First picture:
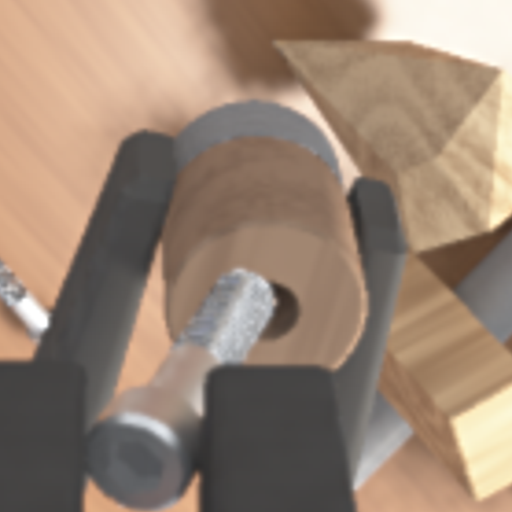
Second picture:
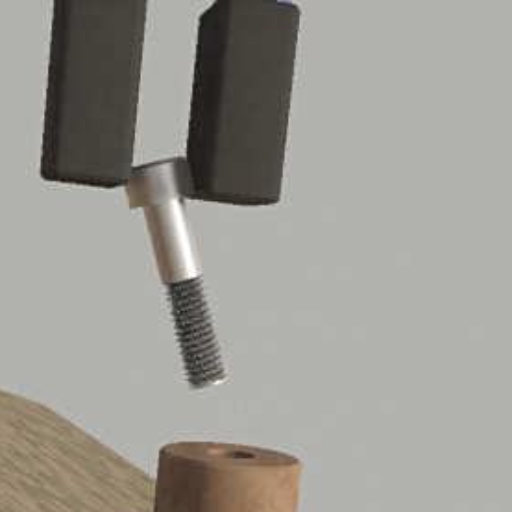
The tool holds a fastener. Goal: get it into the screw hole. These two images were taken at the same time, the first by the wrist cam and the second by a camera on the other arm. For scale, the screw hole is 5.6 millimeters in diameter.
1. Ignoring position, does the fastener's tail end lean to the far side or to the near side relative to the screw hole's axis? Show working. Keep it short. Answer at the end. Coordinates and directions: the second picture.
If it were straight, the fastener would be seen about 84° from end-on
It's seen about 81° from end-on
Its tail end leans 84 - 81 = 3° to the near side, so its tip points to the far side
Answer: Near side
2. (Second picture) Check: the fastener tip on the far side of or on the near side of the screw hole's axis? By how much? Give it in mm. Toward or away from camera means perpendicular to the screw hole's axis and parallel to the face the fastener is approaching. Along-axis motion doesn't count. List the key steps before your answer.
The second picture: tip at (207,383), screw hole at (231,453)
The first picture: tip at (244,297), screw hole at (265,311)
Let g be the gap along the axis, d the offset away from the second picture's camera, and s the offset to the right in the second picture
s ≈ -3.6 mm
In the second picture it looks 7.9 mm out along the axis: 0.99 g + 0.16 d = 7.9
In the first picture it looks -1.3 mm out along the axis: 0.5 g - 0.8 d + 0.34 s = -1.3
Solving: g = 7.2 mm, d = 4.6 mm
Answer: Far side, 4.6 mm
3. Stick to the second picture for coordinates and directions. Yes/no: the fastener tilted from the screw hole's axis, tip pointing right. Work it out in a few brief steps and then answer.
Tip at (207,383)
20 mm back along its center line: (166,214)
If it were straight, that would be at (225,211)
The difference has a component of 58.0 px left
At about 8.78 px/mm, that's 58.0 / 8.78 = 6.6 mm
Its tail end leans asin(6.6 / 20) = 19° that way, so its tip points right
Answer: Yes
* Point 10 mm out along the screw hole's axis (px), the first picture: (273,375)
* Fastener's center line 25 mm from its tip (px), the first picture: (138,460)
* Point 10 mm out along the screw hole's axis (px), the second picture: (240,367)
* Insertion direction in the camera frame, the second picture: [-0.11, 0.98, 0.14]
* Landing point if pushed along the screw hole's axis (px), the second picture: (201,444)
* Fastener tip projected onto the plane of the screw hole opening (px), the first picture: (239,253)
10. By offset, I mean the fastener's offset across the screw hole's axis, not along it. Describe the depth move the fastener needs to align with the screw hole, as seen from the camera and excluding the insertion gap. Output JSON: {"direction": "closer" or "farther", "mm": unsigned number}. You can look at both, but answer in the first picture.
{"direction": "farther", "mm": 5.6}
